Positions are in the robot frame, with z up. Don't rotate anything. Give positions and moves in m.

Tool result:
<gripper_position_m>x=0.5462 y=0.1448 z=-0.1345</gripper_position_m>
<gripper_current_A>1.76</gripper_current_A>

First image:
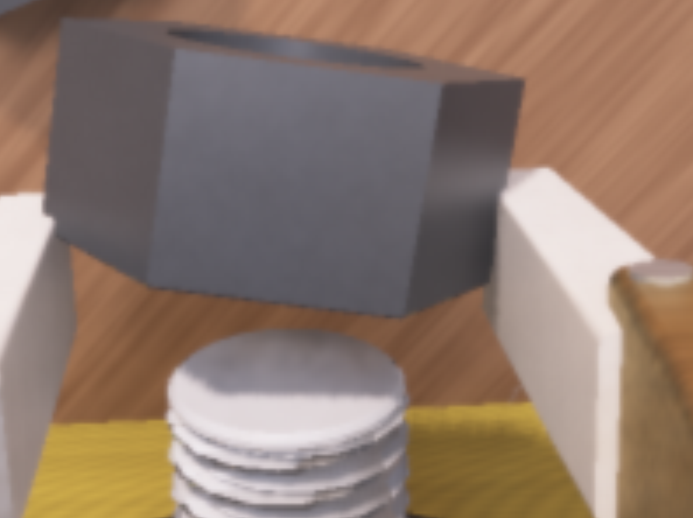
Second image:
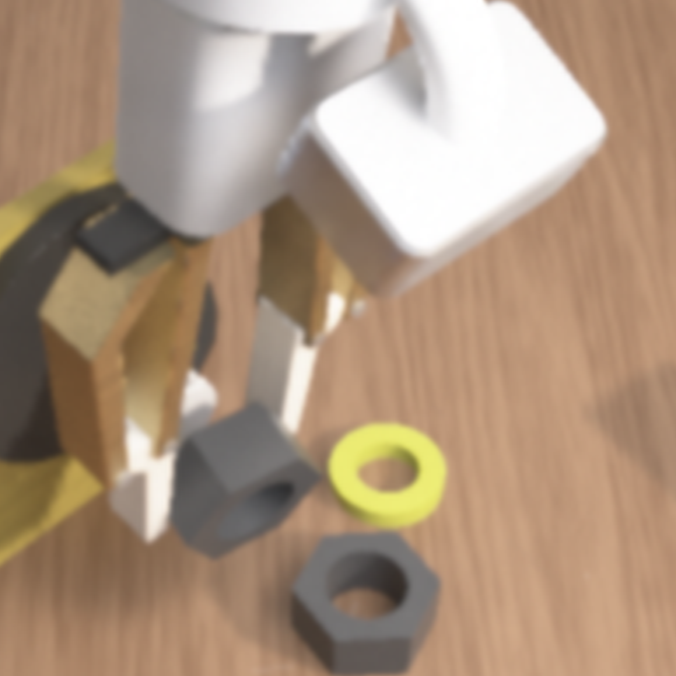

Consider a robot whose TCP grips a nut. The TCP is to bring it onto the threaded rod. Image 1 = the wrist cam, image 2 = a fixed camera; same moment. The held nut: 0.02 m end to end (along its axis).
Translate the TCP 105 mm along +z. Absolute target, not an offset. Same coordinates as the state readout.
x=0.5462 y=0.1448 z=-0.0295
